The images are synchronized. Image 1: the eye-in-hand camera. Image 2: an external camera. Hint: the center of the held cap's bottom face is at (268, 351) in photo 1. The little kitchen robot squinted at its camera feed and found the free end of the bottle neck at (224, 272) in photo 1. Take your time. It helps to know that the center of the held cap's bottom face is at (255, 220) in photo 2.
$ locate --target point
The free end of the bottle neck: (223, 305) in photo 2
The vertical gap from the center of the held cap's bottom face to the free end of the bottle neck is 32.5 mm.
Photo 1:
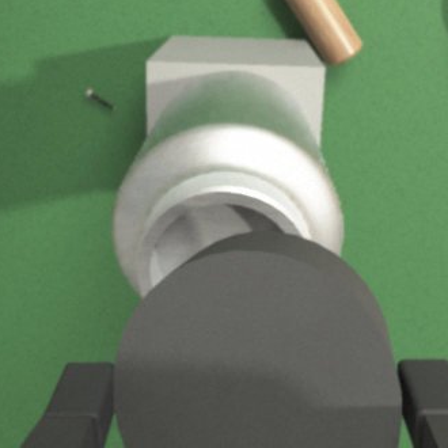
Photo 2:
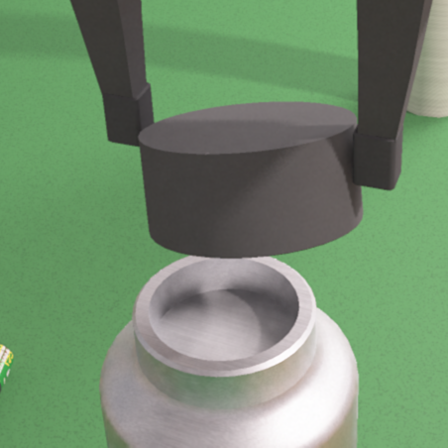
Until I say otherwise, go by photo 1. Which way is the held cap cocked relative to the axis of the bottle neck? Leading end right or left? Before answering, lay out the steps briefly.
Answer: Leading end at (268, 351)
20 mm back along its center line: (254, 387)
If it were straight, that would be at (271, 416)
The difference has a component of 17.6 px left
At about 5.23 px/mm, that's 17.6 / 5.23 = 3.4 mm
Its tail end leans asin(3.4 / 20) = 10° that way, so its leading end points right
=> right
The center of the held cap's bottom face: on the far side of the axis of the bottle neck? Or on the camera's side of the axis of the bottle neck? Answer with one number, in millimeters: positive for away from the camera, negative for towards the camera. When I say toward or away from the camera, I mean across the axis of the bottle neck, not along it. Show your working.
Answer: Photo 1: leading end at (268, 351), bottle neck at (224, 272)
Photo 2: leading end at (255, 220), bottle neck at (223, 305)
Let g be the gap along the axis, d the offset away from photo 1's camera, and s the offset to the right in photo 1
s ≈ 11.0 mm
In photo 1 it looks 16.3 mm out along the axis: 0.49 g + 0.87 d - 0.06 s = 16.3
In photo 2 it looks 20.4 mm out along the axis: 0.75 g - 0.6 d - 0.29 s = 20.4
Solving: g = 32.4 mm, d = 1.2 mm
=> 1.2
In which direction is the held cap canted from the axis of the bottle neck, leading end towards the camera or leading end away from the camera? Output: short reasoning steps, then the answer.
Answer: Leading end at (268, 351)
20 mm back along its center line: (254, 387)
If it were straight, that would be at (271, 416)
The difference has a component of 24.9 px towards the camera
At about 4.42 px/mm, that's 24.9 / 4.42 = 5.6 mm
Its tail end leans asin(5.6 / 20) = 16° that way, so its leading end points away from the camera
=> away
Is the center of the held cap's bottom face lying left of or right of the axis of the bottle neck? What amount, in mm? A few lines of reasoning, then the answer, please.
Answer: Leading end at (268, 351), bottle neck at (224, 272)
Gap along the axis ≈ 32.5 mm
Pushed straight on, it lands at (264, 277)
Its miss has a component of 39.8 px right
Scale that way ≈ 3.62 px/mm
Offset = 39.8 / 3.62 = 11.0 mm
=> right, 11.0 mm
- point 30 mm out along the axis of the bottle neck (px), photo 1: (219, 338)
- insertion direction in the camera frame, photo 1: [0.03, -0.26, 0.97]
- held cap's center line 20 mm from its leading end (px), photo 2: (248, 143)
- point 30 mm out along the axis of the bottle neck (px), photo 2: (217, 217)
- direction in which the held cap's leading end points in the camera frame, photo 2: [0.09, 0.98, 0.19]
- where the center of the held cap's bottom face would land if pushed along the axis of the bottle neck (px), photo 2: (259, 318)
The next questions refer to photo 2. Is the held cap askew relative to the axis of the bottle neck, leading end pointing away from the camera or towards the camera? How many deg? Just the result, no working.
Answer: towards, 19°
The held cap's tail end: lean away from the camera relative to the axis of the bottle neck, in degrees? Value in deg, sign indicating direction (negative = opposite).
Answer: 19
